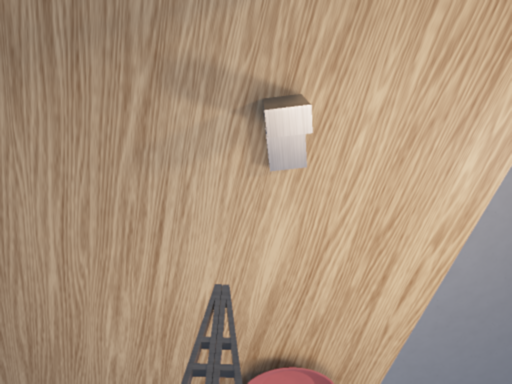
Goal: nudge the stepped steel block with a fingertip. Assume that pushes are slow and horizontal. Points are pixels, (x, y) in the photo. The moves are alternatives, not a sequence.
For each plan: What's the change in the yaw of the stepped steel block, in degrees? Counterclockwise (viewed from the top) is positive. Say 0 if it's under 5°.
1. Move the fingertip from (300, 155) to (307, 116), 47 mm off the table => 25
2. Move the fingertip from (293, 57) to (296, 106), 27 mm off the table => -13
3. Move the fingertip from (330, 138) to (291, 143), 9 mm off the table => -25
